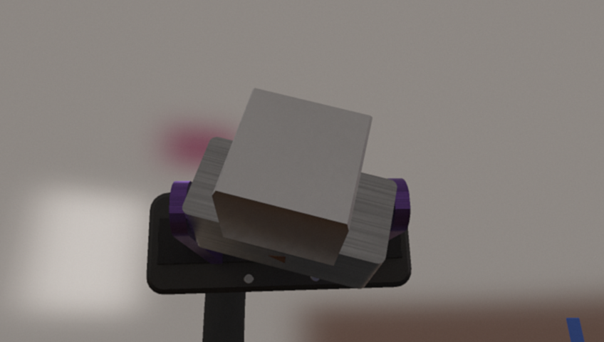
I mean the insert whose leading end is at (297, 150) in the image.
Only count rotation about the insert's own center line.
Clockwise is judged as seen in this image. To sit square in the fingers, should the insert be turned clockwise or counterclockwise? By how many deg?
Counterclockwise, 17 deg
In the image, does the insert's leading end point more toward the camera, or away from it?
Toward
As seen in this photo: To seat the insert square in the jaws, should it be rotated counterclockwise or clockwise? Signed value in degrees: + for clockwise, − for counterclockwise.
-17
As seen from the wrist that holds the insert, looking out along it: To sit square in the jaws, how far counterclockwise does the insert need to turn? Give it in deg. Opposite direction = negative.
-17
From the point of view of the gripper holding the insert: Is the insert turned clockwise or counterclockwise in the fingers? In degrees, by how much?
Counterclockwise, 17 deg
